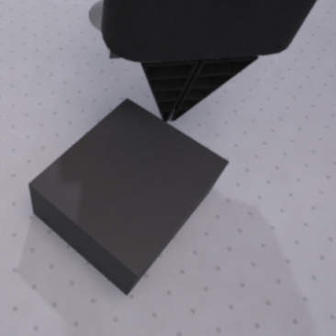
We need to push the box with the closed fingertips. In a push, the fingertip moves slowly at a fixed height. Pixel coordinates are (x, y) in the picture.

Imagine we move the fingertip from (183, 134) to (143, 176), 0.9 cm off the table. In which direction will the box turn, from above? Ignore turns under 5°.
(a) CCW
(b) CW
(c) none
c
